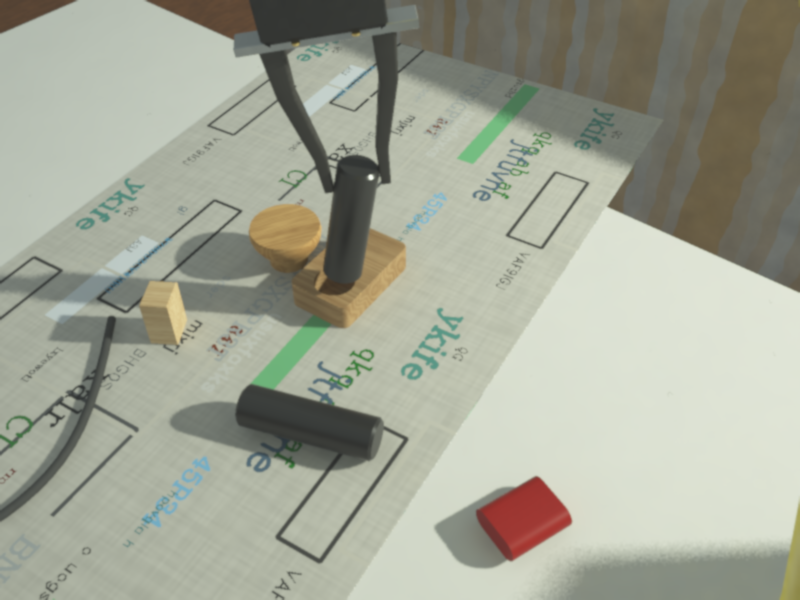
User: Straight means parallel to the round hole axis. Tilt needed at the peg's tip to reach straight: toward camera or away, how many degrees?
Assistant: Away, 2.0°

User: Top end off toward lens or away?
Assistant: away

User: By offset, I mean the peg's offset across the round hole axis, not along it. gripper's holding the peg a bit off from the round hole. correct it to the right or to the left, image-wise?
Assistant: to the left

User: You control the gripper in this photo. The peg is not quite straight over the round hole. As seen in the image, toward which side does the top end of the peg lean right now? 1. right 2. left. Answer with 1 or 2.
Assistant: 1

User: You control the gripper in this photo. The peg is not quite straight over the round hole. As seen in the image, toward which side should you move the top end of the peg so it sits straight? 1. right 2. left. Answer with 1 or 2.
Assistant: 2

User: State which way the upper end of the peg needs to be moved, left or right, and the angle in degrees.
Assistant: Left, 9.8 degrees

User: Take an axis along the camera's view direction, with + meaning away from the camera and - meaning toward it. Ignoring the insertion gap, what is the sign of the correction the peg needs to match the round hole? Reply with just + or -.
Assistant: +
